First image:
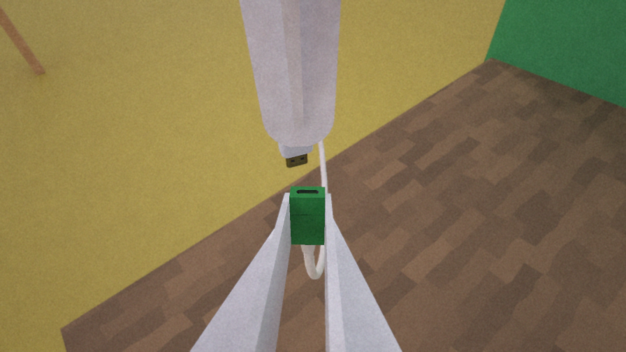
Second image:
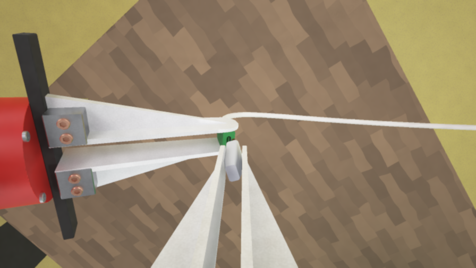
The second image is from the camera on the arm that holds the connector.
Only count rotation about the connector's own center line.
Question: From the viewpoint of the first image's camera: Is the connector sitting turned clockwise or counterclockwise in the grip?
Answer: counterclockwise

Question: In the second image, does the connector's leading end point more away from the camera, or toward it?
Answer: away
